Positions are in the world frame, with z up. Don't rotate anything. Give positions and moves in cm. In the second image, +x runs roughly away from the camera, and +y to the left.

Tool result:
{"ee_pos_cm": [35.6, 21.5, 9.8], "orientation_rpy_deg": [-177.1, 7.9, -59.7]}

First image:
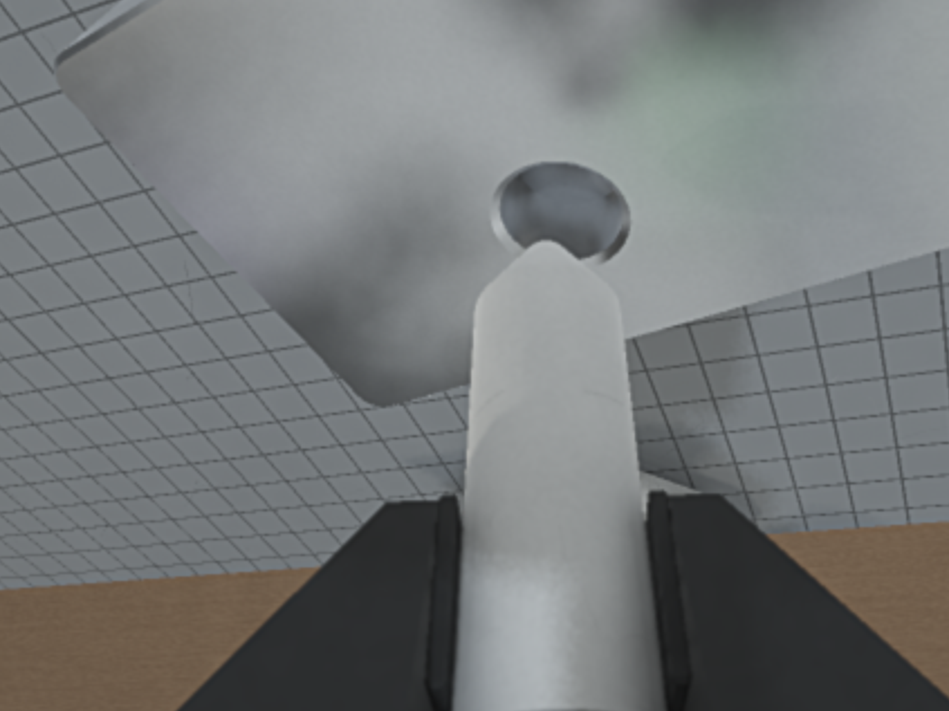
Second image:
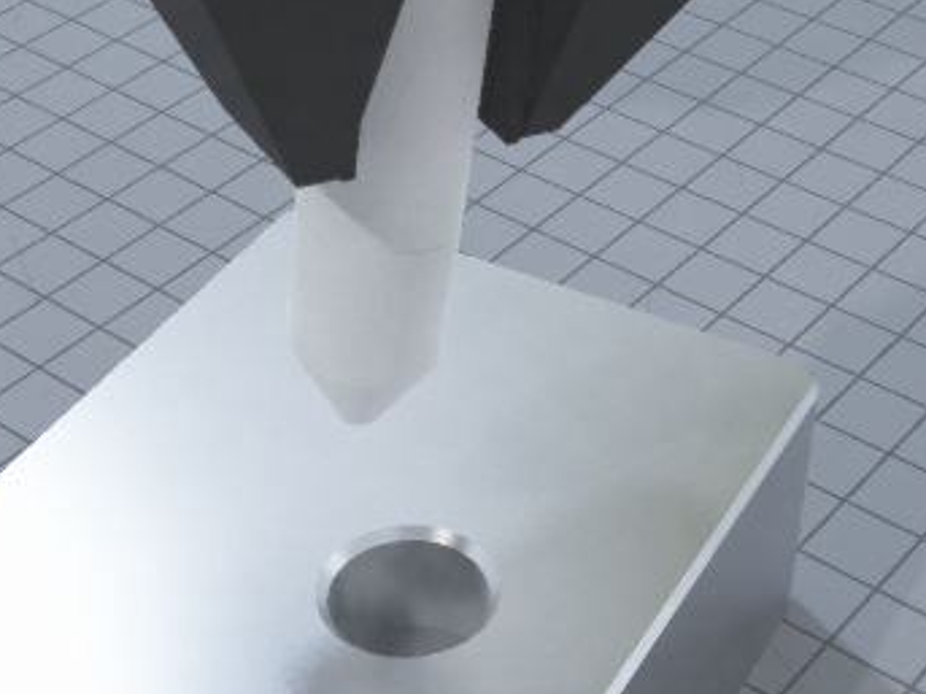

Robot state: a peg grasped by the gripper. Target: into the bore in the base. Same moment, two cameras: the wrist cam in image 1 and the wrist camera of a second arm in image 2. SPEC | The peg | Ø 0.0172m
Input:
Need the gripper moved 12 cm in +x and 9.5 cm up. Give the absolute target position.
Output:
[47.6, 21.5, 19.3]
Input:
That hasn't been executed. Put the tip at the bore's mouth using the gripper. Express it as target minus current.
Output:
[-0.9, -0.5, -2.0]
